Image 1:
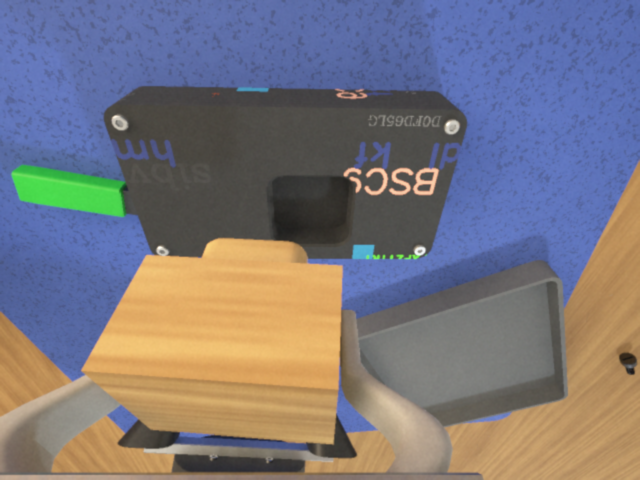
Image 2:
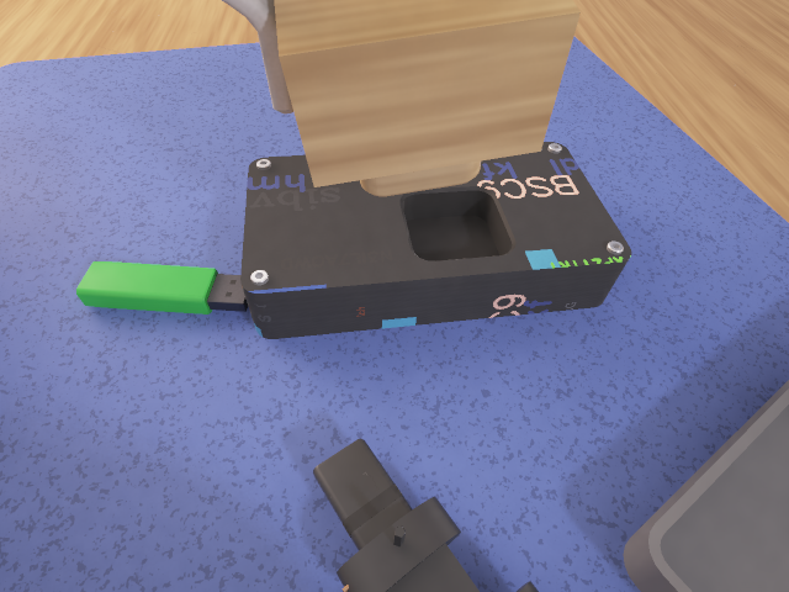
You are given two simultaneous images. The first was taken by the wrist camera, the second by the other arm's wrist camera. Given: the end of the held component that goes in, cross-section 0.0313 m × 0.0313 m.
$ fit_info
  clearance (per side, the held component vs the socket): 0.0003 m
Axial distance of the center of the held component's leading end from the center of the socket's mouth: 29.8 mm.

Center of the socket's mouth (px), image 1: [311, 213]
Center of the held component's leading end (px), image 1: [261, 271]
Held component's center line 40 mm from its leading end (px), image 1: [231, 395]
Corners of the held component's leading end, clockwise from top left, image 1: [206, 237], [304, 242], [307, 299], [226, 294]
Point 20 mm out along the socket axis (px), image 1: [312, 245]
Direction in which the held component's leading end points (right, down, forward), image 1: [0.07, -0.72, 0.69]
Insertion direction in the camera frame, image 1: [-0.03, -0.61, 0.79]
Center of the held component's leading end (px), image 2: [412, 149]
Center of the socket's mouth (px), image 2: [455, 220]
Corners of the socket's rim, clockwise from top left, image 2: [400, 192], [489, 187], [517, 251], [416, 260]
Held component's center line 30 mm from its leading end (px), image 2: [411, 44]
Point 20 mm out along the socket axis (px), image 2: [465, 169]
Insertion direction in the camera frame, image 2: [-0.04, 0.63, 0.77]
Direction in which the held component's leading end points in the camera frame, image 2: [0.04, 0.50, 0.86]
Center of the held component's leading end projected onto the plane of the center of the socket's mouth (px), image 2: [406, 230]
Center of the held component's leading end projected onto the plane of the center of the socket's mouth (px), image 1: [269, 219]
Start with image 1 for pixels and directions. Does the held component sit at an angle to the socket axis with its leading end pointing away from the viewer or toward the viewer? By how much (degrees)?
Toward, 9 deg
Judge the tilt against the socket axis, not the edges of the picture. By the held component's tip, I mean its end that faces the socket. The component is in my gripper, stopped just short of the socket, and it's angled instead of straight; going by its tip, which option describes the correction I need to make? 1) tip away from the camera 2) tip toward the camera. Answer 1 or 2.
1
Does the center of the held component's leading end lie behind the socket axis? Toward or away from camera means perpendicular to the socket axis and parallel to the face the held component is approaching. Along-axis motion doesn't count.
Yes
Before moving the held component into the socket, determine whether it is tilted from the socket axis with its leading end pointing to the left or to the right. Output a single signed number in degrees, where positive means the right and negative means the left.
5
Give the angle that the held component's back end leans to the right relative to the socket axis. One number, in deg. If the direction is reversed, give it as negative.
-5
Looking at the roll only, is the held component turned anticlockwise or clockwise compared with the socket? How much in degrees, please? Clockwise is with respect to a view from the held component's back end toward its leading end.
Anticlockwise, 1 deg
